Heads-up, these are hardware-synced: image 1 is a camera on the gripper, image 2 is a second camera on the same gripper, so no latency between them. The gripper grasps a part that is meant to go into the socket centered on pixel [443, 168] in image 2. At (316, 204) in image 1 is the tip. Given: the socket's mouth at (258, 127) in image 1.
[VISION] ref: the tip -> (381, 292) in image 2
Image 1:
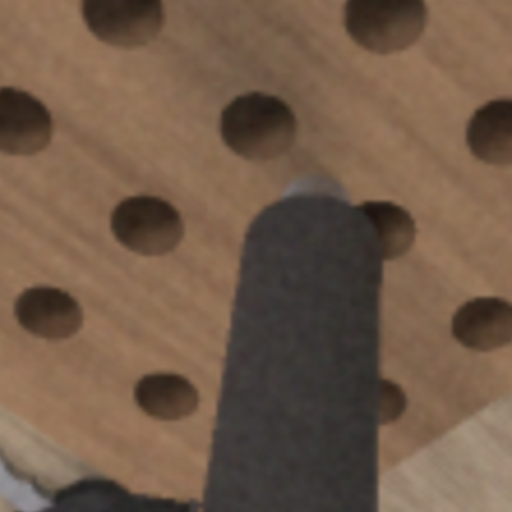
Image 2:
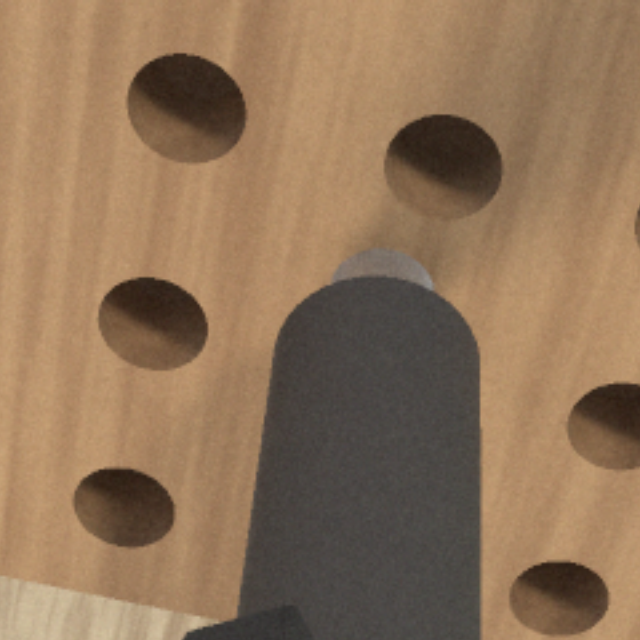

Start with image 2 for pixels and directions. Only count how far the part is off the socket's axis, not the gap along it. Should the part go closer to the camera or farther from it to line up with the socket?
Closer
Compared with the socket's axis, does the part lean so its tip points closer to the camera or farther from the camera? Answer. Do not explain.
Farther
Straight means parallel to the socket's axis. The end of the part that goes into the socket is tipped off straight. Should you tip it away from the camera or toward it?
toward
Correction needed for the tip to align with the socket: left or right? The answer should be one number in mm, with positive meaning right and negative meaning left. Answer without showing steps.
+4
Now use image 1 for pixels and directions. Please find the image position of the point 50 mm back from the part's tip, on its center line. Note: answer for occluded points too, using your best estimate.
(292, 477)
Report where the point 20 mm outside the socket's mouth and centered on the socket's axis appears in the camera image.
(244, 226)
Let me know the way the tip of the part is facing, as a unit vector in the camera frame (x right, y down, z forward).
[0.04, -0.69, 0.72]
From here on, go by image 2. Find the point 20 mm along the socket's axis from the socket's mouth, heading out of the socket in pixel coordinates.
(427, 310)
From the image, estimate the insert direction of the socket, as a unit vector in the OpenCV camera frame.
[0.07, -0.70, 0.71]
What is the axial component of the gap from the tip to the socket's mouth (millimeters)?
1 mm
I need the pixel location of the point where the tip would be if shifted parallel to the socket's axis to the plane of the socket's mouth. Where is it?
(382, 288)
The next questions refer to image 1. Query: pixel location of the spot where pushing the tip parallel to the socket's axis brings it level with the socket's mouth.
(316, 201)
